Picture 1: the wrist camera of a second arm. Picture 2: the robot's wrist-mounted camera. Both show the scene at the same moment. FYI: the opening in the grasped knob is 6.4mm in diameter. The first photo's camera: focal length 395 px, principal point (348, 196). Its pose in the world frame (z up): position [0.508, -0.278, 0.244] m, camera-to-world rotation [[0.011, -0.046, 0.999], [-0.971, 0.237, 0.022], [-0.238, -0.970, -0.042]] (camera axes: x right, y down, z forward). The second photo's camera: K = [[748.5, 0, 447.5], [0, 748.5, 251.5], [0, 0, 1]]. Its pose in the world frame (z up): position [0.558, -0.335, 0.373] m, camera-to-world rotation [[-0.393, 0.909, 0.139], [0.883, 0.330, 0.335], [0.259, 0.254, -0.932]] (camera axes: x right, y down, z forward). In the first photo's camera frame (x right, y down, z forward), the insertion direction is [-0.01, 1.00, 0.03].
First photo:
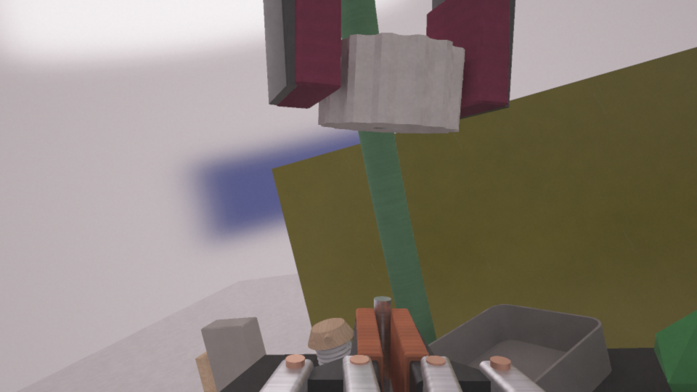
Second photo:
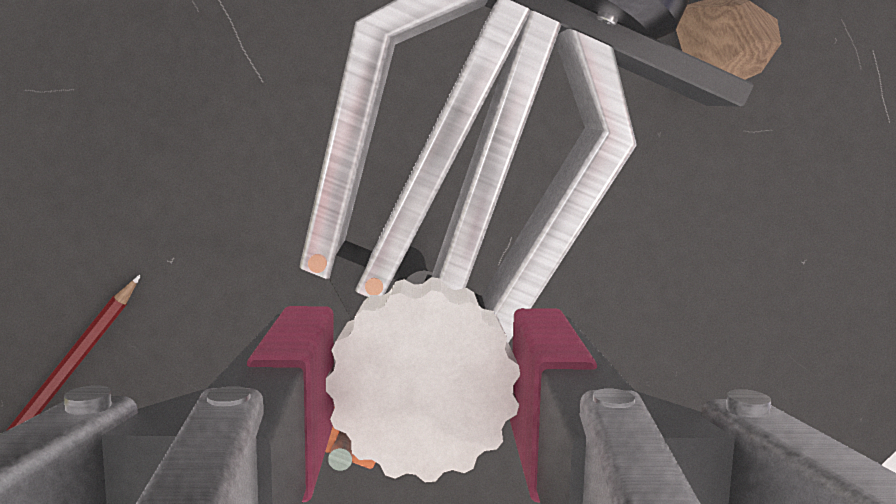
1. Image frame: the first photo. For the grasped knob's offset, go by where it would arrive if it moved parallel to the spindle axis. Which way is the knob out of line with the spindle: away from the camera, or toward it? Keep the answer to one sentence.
It is out of line toward the camera.

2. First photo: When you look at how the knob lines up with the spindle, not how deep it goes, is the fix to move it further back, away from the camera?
Yes
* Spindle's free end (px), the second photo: (340, 459)
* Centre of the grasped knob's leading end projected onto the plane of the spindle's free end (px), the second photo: (424, 293)
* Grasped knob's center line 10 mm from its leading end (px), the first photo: (390, 82)
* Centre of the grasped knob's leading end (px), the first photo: (387, 128)
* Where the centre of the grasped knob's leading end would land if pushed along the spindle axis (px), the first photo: (385, 360)
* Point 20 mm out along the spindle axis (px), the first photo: (383, 241)
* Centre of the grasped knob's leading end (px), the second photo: (424, 362)

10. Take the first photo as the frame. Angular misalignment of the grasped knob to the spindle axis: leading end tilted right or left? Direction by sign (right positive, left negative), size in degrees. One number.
-3

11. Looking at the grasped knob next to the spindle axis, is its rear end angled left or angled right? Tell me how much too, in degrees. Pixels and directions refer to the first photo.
Right, 3°

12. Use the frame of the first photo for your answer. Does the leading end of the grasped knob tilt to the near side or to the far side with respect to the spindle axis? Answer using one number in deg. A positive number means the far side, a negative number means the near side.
4
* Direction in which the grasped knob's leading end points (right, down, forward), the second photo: [-0.02, -0.09, 1.00]
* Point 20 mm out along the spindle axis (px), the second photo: (330, 499)

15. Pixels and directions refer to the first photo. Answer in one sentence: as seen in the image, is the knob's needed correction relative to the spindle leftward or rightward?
Its needed correction is leftward.
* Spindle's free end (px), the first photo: (382, 298)

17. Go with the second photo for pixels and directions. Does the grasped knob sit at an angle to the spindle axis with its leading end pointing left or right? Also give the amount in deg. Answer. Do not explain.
Right, 1°
